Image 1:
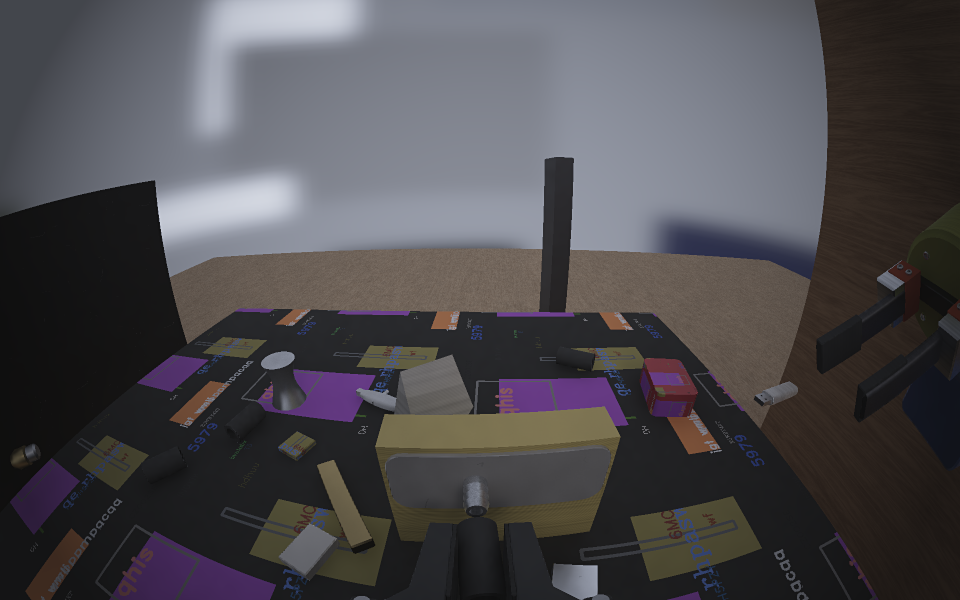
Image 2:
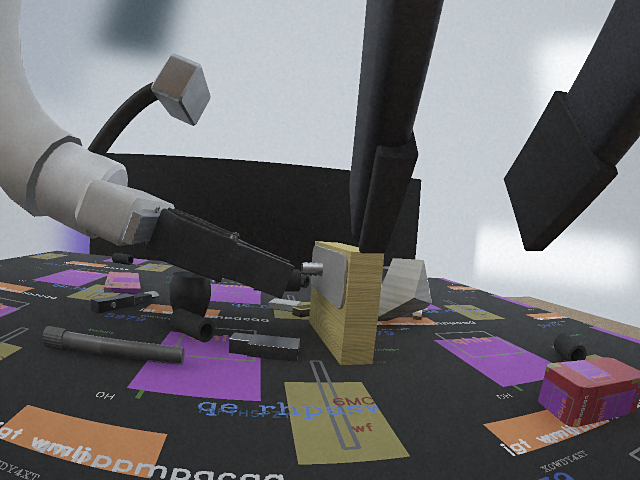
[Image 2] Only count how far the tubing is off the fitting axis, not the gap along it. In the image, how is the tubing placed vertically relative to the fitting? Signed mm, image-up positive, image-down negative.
-8.6 mm

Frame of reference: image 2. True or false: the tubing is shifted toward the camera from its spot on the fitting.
False

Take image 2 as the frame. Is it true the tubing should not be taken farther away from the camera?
Yes
